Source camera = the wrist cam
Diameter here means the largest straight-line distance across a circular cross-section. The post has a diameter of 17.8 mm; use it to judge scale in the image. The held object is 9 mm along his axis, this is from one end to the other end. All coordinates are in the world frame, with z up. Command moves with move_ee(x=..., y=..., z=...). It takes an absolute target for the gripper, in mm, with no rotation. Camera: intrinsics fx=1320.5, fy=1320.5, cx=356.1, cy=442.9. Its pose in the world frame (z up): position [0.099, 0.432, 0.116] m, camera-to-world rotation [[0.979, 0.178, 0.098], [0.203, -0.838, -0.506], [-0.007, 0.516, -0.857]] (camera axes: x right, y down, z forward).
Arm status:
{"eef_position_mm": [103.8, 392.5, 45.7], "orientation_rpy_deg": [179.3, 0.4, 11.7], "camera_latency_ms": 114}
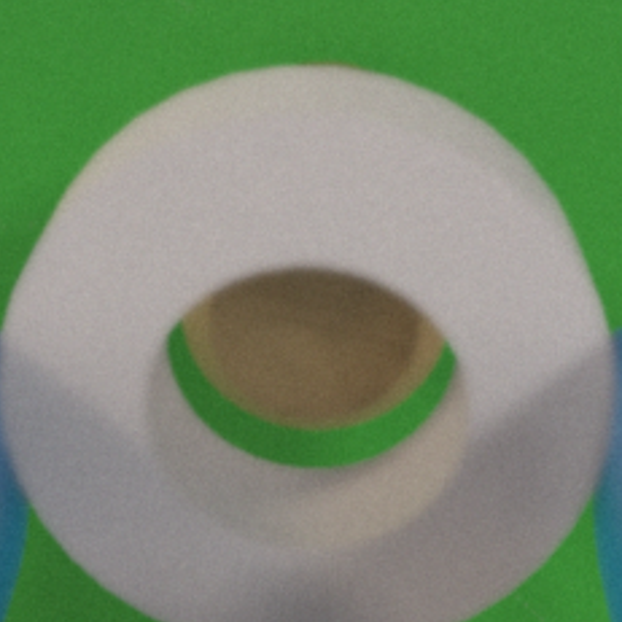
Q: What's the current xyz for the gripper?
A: [103.8, 392.5, 45.7]

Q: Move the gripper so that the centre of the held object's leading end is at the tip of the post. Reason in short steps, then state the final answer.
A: Now at [103.8, 392.5, 45.7]
Move by [0.1, -0.2, -2.8]
x: 103.8 + 0.1 = 103.9
y: 392.5 - 0.2 = 392.3
z: 45.7 - 2.8 = 42.9
So: move_ee(x=103.9, y=392.3, z=42.9)
